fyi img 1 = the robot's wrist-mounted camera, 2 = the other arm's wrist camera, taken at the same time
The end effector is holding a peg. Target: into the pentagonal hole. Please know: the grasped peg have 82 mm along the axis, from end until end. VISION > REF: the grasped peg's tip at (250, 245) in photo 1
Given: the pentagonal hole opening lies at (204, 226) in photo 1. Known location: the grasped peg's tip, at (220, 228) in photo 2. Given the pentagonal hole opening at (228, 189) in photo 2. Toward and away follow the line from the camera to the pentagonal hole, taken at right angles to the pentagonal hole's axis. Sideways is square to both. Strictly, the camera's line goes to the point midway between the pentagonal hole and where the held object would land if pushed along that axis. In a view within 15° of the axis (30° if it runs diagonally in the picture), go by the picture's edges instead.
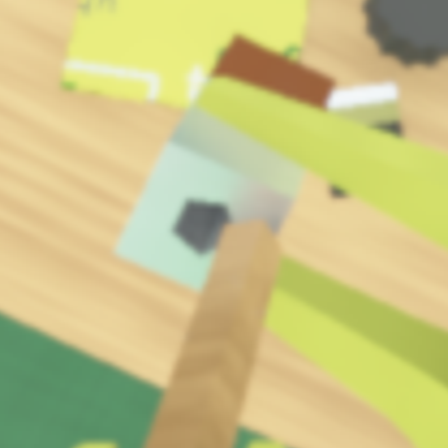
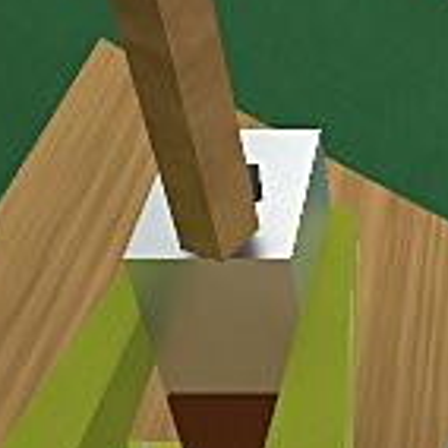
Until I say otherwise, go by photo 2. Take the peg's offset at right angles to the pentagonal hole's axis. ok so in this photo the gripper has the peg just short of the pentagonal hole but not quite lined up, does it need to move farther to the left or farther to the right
farther to the right
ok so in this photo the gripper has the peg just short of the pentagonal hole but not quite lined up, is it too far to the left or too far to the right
too far to the left
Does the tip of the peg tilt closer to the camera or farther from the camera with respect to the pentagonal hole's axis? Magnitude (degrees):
farther, 2°
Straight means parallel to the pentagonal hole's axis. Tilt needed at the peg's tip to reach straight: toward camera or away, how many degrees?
Toward, 2°
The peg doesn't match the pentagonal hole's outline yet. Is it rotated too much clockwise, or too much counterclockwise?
It's rotated too much counterclockwise.
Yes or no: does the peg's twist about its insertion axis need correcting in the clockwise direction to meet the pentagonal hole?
Yes
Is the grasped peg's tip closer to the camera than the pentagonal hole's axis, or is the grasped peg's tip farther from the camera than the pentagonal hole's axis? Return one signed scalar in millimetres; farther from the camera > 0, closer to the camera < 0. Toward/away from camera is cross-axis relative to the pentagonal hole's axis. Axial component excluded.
-6.6
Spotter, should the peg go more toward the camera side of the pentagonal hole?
No
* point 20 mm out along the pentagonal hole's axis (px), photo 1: (169, 299)
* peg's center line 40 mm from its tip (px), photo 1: (195, 423)
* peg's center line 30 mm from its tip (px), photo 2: (171, 30)
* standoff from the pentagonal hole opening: 1.5 mm
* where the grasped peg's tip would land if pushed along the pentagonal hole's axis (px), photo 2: (222, 237)
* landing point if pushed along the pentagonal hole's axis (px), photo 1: (252, 240)
